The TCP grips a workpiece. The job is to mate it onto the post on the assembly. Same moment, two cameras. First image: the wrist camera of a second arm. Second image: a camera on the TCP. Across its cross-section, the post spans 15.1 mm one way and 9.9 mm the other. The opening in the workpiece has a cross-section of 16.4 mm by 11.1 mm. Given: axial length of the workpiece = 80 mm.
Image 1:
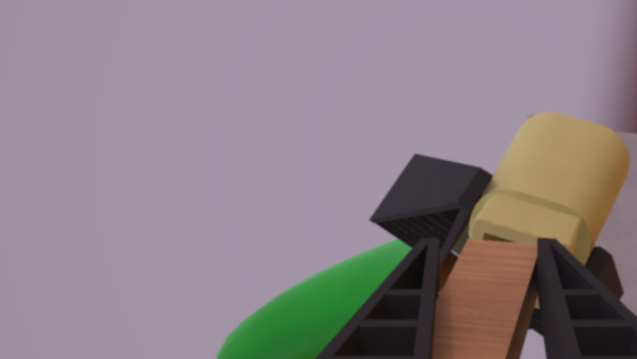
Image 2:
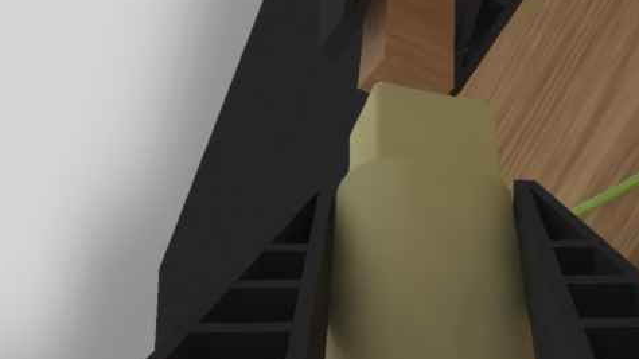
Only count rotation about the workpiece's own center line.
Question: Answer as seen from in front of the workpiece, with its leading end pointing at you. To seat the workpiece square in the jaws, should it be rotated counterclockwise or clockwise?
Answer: Clockwise

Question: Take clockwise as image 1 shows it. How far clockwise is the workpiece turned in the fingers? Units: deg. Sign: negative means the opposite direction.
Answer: -18.5

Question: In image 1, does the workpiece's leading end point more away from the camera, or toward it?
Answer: Toward

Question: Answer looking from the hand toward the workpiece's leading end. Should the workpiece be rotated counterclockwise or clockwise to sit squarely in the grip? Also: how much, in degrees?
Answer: Counterclockwise, 18.5°
